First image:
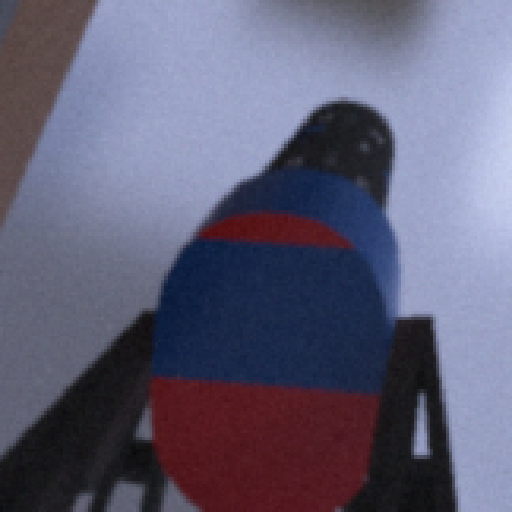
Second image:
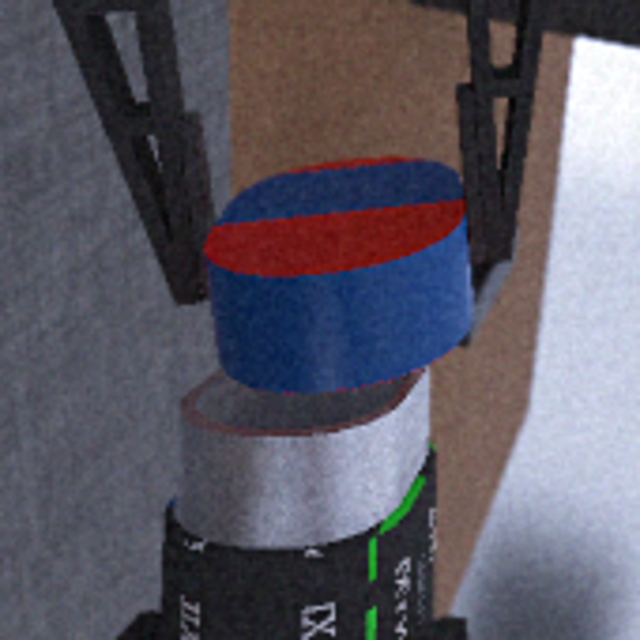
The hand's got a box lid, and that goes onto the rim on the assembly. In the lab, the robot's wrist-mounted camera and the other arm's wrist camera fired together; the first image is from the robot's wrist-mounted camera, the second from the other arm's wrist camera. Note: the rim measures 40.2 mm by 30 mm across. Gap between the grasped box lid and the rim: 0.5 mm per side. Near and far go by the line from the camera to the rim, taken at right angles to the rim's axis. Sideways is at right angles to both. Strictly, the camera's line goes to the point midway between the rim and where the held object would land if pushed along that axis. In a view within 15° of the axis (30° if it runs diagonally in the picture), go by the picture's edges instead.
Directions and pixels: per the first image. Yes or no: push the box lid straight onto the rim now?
No. Swing the box lid's rear end 13° towards the camera, pivoting on its leading end. Twist it 14° clockwise, as seen from its rear end. Shift the box lid 2.7 mm left and 6.9 mm away from the camera. Then guide it straight on.

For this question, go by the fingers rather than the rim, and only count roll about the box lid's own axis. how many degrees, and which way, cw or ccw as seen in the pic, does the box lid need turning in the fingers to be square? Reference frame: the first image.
3° ccw

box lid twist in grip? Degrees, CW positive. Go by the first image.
+3°
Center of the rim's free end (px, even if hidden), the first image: (273, 319)
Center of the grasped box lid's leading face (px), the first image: (296, 304)
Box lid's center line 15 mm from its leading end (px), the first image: (269, 365)
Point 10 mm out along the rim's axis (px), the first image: (262, 345)
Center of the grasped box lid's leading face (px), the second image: (352, 307)
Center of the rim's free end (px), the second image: (313, 379)
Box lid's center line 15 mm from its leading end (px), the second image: (342, 211)
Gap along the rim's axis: 8.5 mm
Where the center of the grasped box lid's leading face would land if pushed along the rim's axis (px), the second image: (351, 365)
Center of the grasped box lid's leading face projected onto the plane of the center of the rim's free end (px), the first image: (303, 285)
